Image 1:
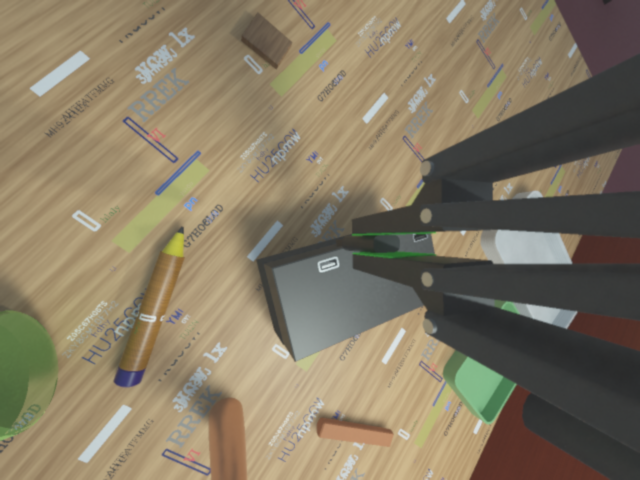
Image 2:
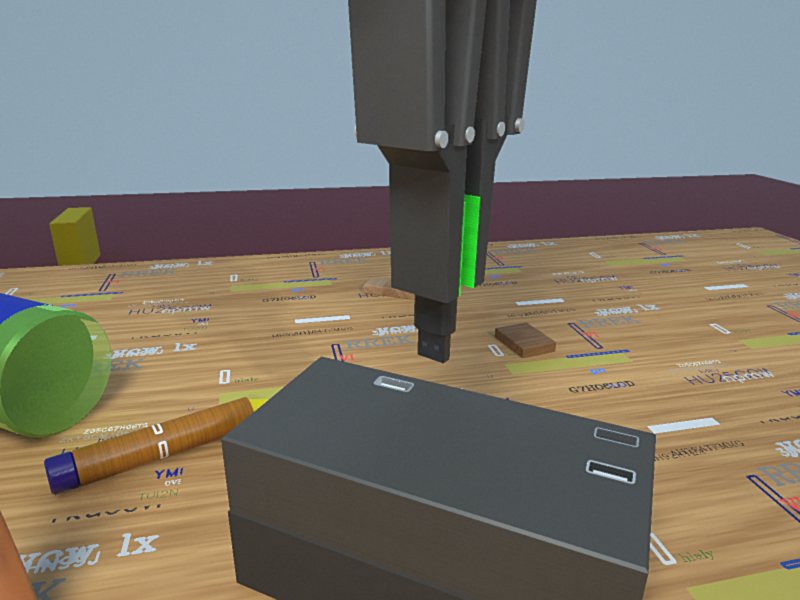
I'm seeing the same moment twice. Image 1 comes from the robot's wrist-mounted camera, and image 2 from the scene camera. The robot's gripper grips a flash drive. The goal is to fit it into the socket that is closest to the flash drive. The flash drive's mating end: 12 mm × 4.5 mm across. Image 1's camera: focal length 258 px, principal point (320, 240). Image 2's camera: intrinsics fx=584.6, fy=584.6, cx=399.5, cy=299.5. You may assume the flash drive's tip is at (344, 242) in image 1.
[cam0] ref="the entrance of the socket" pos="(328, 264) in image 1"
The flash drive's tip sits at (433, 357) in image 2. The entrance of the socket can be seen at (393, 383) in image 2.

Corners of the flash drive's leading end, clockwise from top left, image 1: (335, 239), (352, 238), (352, 245), (336, 246)
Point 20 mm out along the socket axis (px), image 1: (342, 267)
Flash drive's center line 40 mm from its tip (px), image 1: (381, 243)
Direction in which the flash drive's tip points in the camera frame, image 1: [-0.37, 0.00, 0.93]
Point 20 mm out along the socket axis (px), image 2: (394, 335)
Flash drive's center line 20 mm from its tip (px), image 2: (435, 308)
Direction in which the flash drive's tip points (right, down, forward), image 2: [-0.01, 0.92, 0.38]
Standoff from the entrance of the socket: 7.8 mm
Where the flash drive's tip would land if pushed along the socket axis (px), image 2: (432, 375)
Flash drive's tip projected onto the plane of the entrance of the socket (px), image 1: (339, 242)
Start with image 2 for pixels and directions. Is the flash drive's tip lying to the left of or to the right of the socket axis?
Right
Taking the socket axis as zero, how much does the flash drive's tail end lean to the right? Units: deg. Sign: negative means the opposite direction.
0
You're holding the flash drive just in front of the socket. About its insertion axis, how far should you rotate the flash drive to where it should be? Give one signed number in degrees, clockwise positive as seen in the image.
-12°
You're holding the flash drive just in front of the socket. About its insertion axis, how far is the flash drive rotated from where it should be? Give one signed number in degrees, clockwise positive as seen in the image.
+12°
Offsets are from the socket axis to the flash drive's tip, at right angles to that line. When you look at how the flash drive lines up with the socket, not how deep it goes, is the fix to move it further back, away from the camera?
No
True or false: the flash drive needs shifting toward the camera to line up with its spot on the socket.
True
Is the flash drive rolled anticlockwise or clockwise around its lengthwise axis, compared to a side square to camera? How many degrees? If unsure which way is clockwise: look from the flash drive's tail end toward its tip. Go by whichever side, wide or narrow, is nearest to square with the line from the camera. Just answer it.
Clockwise, 32°
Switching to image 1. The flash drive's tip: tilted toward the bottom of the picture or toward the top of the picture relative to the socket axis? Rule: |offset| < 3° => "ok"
ok
